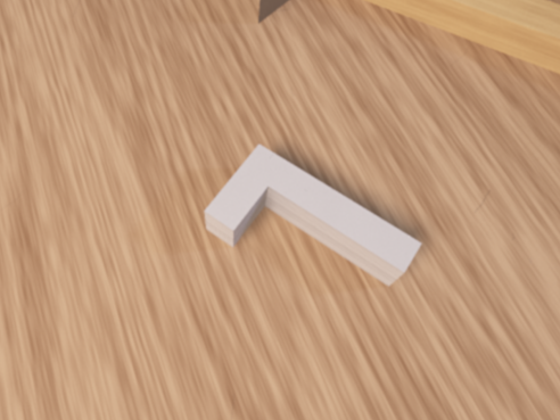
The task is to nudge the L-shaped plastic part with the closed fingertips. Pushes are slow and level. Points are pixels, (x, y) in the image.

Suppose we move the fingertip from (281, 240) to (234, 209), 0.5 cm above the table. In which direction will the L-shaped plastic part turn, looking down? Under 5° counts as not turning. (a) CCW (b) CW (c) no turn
b
